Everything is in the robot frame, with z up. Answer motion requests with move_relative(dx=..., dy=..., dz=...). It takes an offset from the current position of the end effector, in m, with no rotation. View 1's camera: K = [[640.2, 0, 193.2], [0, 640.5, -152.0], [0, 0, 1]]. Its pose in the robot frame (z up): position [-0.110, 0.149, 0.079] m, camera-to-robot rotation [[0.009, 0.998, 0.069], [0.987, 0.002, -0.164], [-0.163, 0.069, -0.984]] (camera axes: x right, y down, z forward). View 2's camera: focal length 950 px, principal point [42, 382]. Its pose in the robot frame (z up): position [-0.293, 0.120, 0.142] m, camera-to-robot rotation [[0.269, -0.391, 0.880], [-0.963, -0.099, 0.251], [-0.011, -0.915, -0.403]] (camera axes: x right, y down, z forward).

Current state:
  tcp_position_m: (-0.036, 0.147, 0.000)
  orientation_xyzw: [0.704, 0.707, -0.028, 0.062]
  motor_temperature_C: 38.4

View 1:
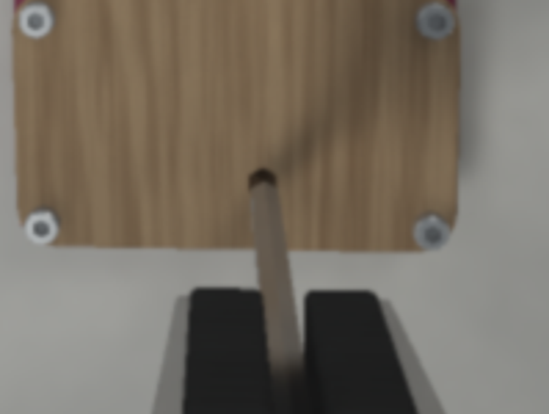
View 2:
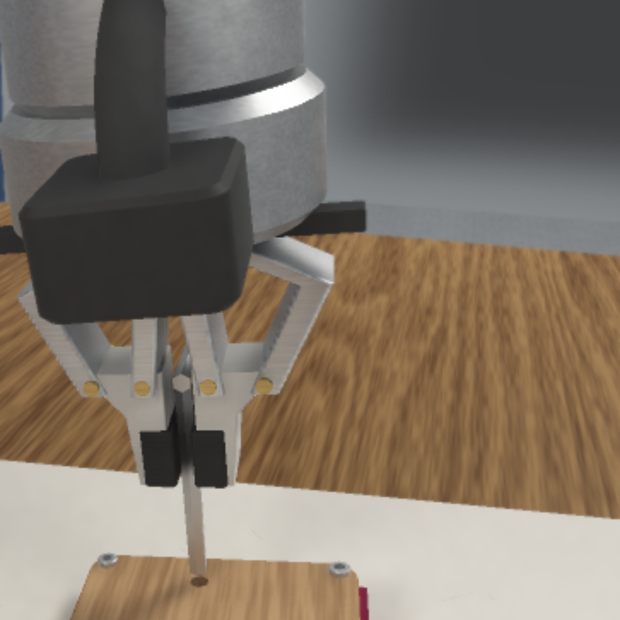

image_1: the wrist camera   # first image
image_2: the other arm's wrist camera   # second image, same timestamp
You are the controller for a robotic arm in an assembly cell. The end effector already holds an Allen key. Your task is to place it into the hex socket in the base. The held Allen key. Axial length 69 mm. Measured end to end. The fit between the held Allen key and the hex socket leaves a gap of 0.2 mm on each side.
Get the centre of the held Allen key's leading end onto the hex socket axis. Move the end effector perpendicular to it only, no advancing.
move_relative(dx=0.000, dy=0.000, dz=0.000)
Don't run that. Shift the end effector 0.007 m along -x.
move_relative(dx=-0.007, dy=0.000, dz=0.000)
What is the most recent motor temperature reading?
38.4 C
